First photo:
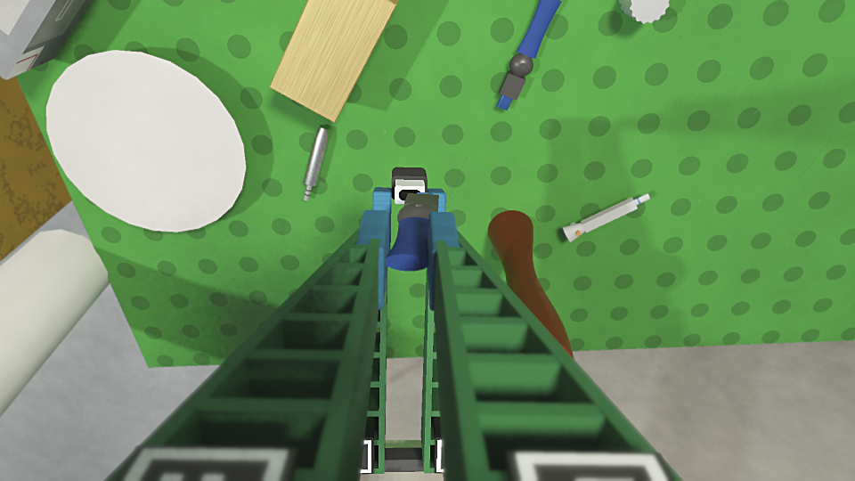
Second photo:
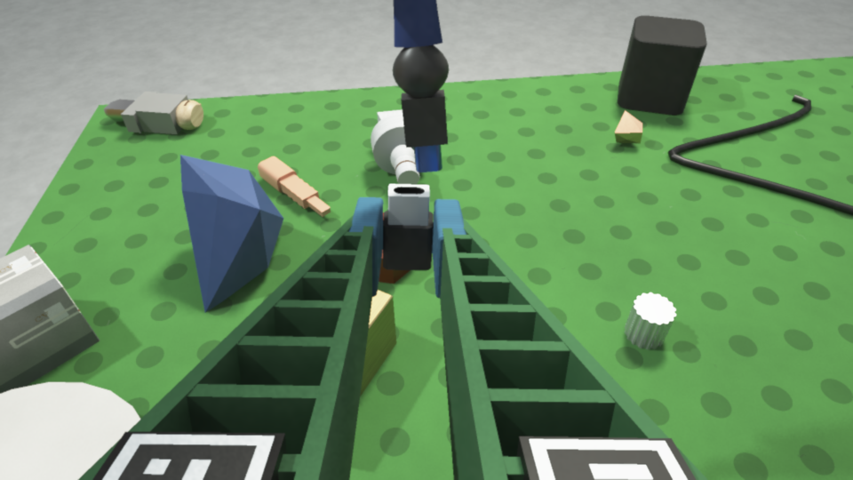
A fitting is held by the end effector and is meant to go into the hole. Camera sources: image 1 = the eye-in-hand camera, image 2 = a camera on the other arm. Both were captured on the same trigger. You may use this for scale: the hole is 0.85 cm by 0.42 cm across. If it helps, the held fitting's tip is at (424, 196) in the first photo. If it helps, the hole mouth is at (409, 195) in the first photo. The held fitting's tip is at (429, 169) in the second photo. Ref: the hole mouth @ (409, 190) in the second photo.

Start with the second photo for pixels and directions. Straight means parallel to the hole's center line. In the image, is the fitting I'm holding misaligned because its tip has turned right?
Yes

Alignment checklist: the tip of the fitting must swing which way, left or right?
left

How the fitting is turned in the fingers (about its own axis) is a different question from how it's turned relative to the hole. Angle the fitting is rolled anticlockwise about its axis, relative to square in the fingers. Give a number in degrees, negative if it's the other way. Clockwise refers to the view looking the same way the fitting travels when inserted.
0

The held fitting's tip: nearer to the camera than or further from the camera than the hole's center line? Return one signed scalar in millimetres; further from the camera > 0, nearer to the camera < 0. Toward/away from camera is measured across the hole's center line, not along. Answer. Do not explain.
2

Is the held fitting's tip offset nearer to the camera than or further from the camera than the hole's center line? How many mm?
Further, 2 mm

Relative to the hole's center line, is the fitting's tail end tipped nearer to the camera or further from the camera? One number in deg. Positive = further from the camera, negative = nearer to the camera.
1

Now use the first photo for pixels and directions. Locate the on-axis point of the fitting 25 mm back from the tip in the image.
(419, 216)

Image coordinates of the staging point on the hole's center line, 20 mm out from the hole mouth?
(411, 211)

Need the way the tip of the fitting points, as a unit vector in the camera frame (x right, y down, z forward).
[0.07, -0.34, 0.94]

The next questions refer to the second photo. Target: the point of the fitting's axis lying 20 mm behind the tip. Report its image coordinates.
(423, 99)

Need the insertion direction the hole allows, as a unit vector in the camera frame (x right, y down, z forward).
[-0.04, 0.84, 0.53]

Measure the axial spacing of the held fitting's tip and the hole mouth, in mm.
6 mm

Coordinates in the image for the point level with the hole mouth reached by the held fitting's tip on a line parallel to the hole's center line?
(428, 188)

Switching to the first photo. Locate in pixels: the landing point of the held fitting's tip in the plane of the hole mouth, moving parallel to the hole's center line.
(424, 191)
